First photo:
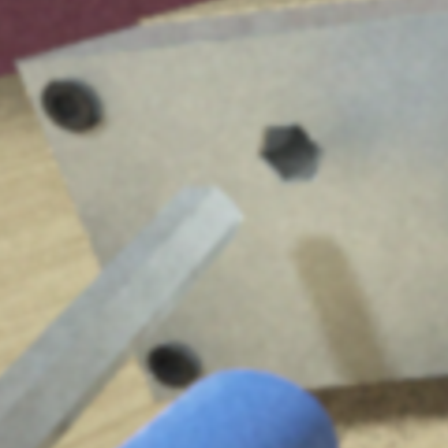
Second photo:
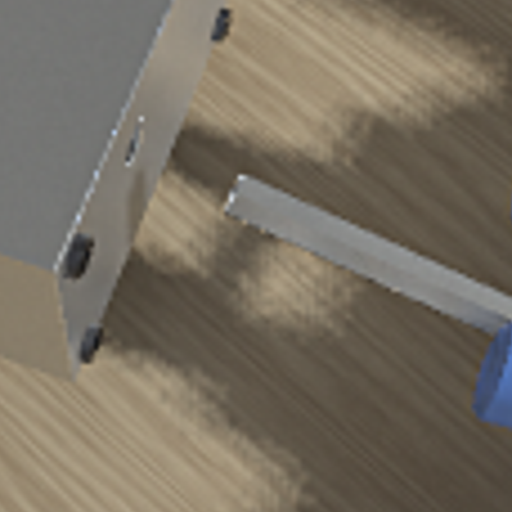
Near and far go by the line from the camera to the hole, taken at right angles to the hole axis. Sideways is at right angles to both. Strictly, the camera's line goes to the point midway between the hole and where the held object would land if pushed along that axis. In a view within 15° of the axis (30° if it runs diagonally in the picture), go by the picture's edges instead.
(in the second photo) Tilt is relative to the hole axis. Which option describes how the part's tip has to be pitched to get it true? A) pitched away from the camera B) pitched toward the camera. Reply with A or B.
A

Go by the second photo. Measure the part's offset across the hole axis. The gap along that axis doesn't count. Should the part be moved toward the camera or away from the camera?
toward the camera

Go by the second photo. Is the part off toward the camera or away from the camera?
away from the camera

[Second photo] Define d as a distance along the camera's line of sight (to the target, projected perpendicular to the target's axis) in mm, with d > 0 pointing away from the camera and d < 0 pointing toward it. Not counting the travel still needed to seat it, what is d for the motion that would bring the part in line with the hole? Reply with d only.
-0.9

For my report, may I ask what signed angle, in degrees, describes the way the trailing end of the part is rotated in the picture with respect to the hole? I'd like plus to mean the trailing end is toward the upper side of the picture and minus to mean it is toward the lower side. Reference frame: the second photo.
-7°

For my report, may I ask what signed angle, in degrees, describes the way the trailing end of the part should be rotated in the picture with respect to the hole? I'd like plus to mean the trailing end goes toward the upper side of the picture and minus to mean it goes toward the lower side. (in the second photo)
+7°

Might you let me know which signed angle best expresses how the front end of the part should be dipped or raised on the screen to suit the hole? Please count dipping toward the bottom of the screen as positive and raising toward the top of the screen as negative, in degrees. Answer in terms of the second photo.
+7°

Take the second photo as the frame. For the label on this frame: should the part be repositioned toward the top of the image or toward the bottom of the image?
Top
